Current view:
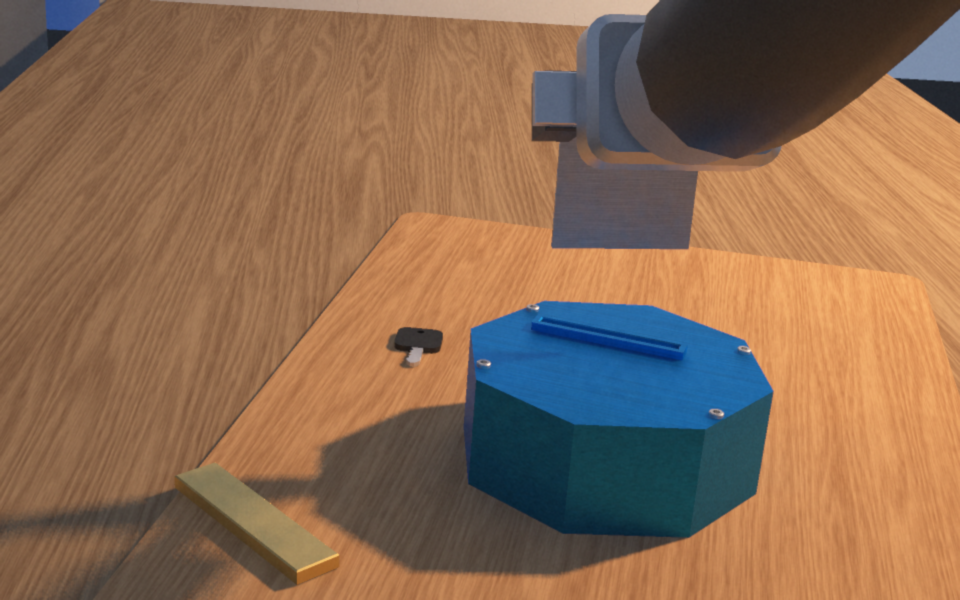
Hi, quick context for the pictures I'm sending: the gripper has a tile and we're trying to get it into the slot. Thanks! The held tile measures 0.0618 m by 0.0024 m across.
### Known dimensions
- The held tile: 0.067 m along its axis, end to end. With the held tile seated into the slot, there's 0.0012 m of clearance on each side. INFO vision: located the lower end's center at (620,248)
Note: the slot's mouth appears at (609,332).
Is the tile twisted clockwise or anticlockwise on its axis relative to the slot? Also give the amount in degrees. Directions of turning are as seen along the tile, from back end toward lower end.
26.9° anticlockwise
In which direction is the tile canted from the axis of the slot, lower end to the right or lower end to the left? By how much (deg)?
0.7° right
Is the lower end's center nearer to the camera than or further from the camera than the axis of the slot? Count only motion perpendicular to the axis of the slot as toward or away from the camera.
Further
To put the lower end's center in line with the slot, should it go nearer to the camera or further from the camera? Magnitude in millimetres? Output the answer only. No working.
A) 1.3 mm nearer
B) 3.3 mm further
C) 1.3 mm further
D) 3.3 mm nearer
D
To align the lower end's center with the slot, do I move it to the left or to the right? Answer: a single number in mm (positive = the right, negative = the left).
-0.6
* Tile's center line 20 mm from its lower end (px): (624,205)
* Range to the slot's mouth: 60.8 cm
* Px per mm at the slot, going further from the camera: 0.9
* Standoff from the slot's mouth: 39.6 mm
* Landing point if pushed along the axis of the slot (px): (610,329)
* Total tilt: 0.7°
